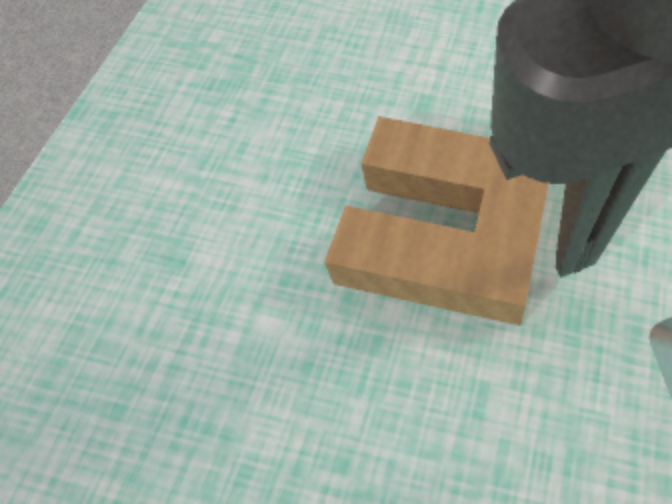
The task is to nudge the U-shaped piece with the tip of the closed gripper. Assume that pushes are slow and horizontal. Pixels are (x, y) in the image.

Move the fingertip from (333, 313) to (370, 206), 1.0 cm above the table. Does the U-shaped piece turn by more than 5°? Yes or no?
Yes
